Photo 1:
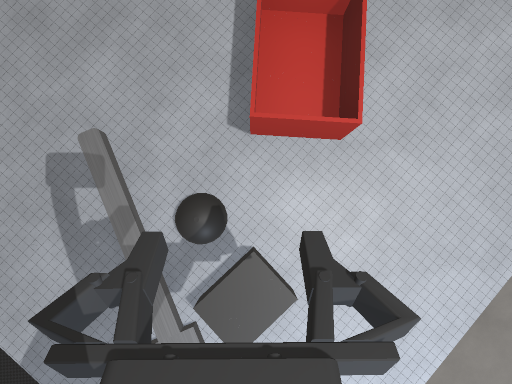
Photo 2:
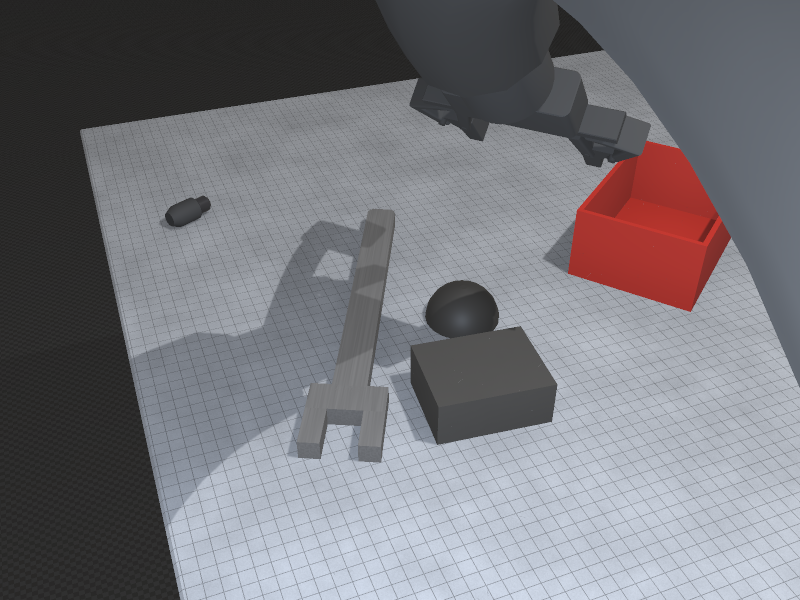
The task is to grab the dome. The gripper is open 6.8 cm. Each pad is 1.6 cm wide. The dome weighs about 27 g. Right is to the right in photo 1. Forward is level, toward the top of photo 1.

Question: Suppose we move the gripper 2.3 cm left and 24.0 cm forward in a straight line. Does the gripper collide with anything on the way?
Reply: No
